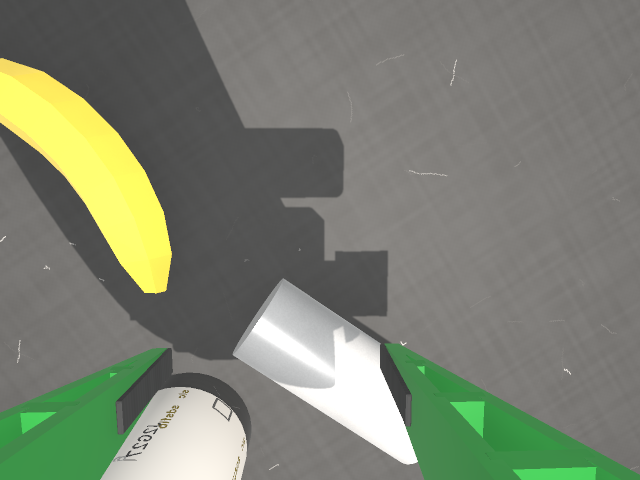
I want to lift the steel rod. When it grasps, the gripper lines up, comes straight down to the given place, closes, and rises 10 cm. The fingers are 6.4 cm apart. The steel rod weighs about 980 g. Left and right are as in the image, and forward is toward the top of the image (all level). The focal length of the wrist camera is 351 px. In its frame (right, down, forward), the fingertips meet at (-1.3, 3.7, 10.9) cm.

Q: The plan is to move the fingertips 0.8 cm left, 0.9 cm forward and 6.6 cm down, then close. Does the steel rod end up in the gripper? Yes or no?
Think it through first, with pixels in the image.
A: Open fingertips: (206, 283) and (336, 281)
Their height above the table: 1.2 cm
Way in: clear.
The fingers overlap it by 2.5 cm from their tips.
They only catch its edge, so the first finger pushes it aside.
Answer: No

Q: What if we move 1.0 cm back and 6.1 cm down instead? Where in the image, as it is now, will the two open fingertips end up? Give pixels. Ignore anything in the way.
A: (222, 322) and (354, 320)

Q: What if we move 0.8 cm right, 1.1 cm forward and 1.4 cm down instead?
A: (210, 312) and (395, 309)

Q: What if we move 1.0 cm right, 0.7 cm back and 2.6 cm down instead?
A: (225, 345) and (390, 342)

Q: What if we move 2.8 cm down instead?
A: (200, 327) and (365, 325)

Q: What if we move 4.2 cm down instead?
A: (210, 316) and (360, 313)

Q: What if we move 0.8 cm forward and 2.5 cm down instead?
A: (197, 310) and (366, 307)

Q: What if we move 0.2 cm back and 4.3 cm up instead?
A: (85, 473) and (424, 463)
